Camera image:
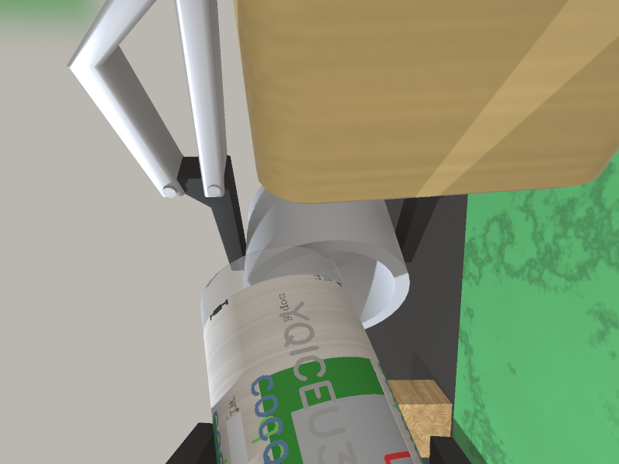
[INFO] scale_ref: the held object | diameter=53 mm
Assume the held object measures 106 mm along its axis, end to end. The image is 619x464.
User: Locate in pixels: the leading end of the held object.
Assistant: [271, 290]
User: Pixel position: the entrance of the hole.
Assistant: [326, 297]
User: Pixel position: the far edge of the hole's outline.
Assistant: [325, 331]
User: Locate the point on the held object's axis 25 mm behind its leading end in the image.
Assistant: [287, 349]
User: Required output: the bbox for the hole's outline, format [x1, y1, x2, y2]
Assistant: [257, 251, 395, 332]
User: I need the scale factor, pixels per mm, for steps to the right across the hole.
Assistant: 2.4
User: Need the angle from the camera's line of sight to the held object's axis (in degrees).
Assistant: 55
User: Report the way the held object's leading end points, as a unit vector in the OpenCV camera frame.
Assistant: [-0.28, -0.70, 0.65]
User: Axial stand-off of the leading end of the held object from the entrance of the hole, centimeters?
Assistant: 0.5 cm
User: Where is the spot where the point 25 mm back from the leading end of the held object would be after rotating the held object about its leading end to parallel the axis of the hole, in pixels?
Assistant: [271, 352]
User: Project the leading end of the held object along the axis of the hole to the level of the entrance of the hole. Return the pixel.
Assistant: [271, 279]
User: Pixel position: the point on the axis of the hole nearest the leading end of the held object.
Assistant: [328, 307]
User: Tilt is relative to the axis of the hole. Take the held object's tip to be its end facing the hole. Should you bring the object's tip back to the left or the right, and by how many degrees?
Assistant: The right, 12°
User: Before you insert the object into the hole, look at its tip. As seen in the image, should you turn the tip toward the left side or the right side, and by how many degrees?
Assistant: The right side, 12 degrees
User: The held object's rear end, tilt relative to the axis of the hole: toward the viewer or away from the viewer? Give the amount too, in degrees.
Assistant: 1° away
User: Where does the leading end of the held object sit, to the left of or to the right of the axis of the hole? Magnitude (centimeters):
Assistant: 2.2 cm left
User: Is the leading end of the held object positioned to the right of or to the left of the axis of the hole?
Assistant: left
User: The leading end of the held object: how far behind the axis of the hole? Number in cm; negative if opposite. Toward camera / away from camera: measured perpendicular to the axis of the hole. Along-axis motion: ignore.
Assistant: -1.5
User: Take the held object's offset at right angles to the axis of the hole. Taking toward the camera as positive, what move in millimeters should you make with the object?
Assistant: -15 mm
